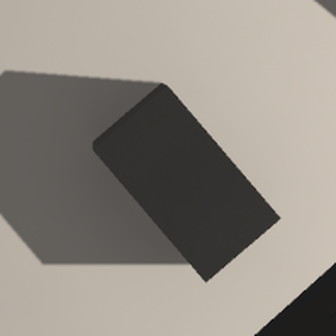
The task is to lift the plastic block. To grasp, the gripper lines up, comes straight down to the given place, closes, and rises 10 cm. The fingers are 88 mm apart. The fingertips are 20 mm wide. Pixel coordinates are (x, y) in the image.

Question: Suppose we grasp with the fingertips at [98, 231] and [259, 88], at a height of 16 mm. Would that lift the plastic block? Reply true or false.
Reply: true
